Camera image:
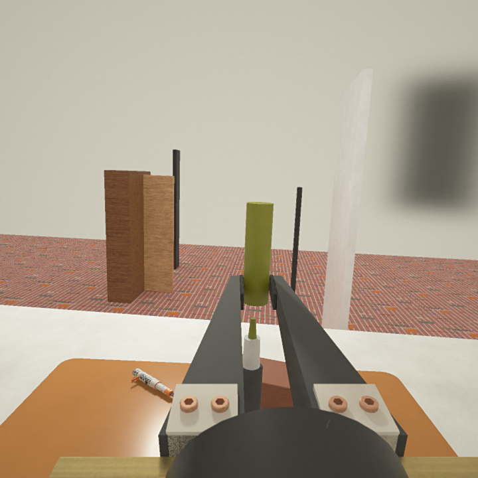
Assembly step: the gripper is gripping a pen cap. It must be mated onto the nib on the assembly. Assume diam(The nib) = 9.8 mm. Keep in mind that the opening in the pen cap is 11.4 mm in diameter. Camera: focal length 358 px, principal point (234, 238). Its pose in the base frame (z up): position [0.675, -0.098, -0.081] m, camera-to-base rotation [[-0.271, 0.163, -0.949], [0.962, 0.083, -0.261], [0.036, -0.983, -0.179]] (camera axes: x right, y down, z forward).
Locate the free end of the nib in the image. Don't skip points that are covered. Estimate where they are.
(253, 318)
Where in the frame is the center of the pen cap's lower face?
(255, 301)
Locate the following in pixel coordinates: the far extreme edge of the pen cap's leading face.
(255, 297)
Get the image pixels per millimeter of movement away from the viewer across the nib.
0.7
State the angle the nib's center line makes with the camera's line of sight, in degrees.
67
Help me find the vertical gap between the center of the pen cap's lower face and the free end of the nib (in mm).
9
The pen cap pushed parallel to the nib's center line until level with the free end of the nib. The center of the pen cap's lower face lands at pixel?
(254, 318)
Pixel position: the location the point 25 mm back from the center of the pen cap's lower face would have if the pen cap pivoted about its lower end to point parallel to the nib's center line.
(257, 256)
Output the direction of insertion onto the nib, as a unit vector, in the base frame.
[0.00, 0.00, -1.00]
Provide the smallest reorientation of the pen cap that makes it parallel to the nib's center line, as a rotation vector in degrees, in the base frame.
[0, 0, 0]
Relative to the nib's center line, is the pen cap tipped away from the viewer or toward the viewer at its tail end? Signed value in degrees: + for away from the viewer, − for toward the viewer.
0
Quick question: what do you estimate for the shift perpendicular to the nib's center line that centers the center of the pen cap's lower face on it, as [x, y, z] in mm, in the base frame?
[0.1, -0.7, 0.0]
